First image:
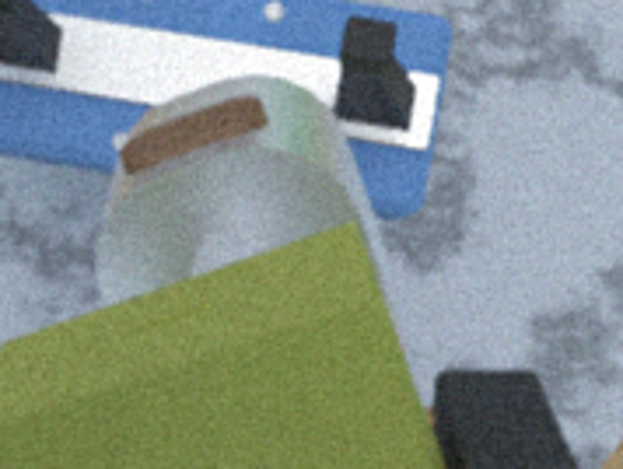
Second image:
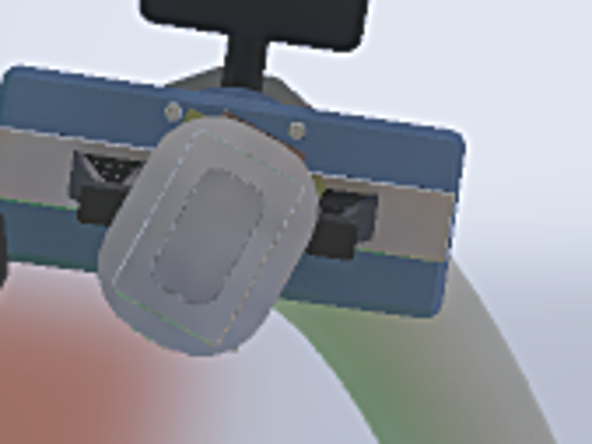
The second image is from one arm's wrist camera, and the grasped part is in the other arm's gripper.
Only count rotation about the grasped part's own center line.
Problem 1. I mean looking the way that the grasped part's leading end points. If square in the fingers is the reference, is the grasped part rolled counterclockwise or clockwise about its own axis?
Counterclockwise
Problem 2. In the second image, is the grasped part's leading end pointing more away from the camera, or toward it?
Toward
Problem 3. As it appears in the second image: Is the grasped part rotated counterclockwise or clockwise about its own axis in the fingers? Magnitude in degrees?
Clockwise, 21 degrees
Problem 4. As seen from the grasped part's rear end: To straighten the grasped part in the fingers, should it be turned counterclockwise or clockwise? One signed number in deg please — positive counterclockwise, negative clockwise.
-21
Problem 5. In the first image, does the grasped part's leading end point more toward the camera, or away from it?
Away
